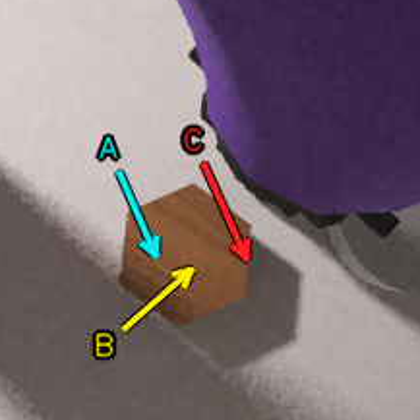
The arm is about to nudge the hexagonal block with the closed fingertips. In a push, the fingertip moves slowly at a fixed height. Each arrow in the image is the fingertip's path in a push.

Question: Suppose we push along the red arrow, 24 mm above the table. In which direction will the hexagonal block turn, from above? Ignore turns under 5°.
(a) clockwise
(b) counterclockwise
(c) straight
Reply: a
